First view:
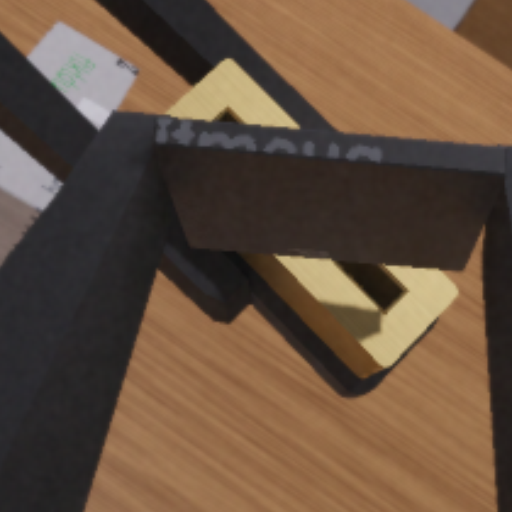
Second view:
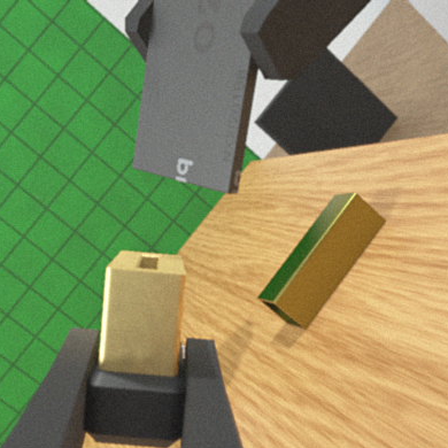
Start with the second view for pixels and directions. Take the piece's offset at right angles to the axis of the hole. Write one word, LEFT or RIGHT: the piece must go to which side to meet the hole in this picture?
LEFT
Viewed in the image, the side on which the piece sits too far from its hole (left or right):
Right
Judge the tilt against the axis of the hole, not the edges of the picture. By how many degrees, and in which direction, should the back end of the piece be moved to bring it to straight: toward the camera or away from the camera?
8°, away from the camera
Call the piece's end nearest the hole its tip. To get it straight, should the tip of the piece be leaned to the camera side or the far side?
Lean it 8° to the camera side.
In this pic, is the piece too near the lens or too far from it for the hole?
Too far
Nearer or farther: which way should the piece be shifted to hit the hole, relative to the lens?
Nearer
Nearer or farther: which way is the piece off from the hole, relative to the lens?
Farther
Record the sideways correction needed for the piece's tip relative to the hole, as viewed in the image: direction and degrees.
Right, 3°
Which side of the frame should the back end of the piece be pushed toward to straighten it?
Left
